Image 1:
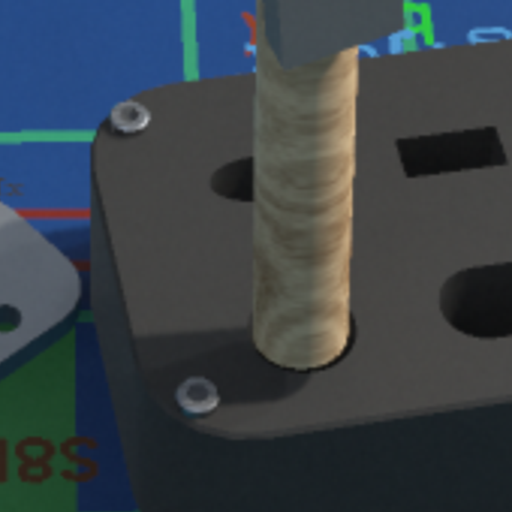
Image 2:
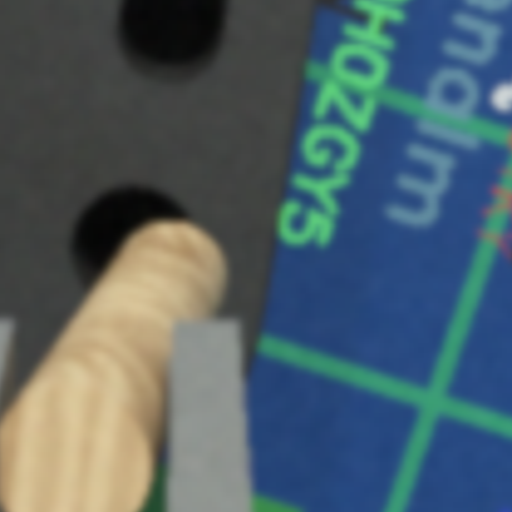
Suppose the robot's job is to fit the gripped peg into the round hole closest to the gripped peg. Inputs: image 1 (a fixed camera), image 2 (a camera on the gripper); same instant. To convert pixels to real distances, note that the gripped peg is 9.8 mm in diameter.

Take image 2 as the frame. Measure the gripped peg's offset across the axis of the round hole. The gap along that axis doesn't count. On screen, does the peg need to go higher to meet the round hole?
Yes

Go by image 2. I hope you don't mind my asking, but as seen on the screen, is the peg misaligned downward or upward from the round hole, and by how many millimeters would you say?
Downward, 1.8 mm

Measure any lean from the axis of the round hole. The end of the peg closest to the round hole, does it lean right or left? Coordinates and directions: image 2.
It leans right.

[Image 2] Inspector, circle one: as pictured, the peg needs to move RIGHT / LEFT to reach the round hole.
Left

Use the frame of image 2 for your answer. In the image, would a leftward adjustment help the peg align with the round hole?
Yes
